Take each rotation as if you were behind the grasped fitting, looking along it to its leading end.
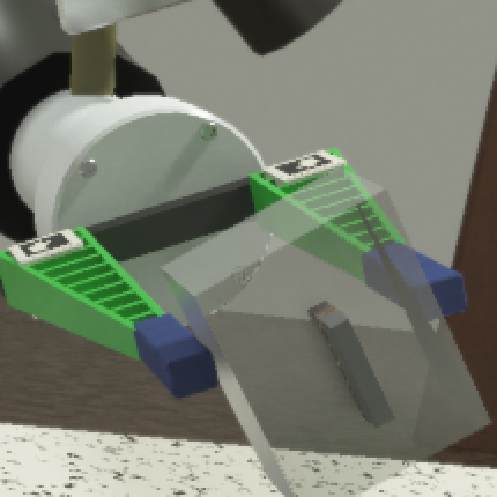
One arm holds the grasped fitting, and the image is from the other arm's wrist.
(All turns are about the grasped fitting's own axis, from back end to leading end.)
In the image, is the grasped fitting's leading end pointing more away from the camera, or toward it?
Toward

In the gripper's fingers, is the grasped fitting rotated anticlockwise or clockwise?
Clockwise
